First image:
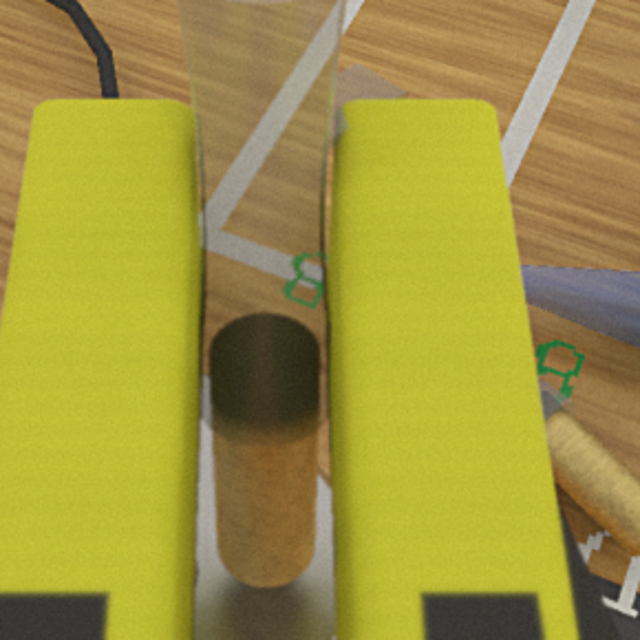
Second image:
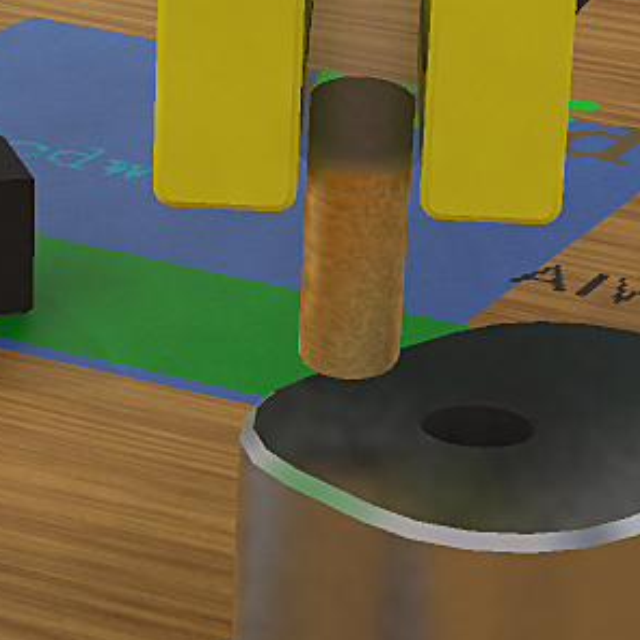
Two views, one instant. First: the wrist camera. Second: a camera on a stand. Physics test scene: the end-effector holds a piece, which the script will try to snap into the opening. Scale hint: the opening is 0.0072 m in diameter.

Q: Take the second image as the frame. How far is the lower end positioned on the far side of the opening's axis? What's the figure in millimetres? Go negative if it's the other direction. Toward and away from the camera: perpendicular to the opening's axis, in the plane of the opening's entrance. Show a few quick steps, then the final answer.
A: The second image: lower end at (348, 354), opening at (478, 423)
The first image: lower end at (266, 546), opening at (138, 573)
Let g be the gap along the axis, d the offset away from the second image's camera, and s the offset to the right in the second image
s ≈ -8.4 mm
In the second image it looks 3.8 mm out along the axis: 0.92 g + 0.39 d + 0.01 s = 3.8
In the first image it looks 0.3 mm out along the axis: 0.44 g - 0.88 d + 0.19 s = 0.3
Solving: g = 4.2 mm, d = 0.0 mm
Answer: 0.0
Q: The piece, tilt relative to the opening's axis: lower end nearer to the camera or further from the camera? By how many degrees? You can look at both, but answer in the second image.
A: 8° further
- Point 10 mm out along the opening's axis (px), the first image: (128, 498)
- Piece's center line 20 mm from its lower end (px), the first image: (264, 327)
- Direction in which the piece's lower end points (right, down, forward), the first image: [0.01, 0.79, 0.61]
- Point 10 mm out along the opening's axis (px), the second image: (487, 276)
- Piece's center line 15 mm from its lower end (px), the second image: (360, 142)
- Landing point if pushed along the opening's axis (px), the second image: (345, 416)
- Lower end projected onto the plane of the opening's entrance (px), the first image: (266, 576)
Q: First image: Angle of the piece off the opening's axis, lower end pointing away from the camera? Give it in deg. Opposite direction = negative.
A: -8
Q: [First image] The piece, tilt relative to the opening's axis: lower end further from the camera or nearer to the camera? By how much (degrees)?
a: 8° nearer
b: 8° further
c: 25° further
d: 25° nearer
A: a
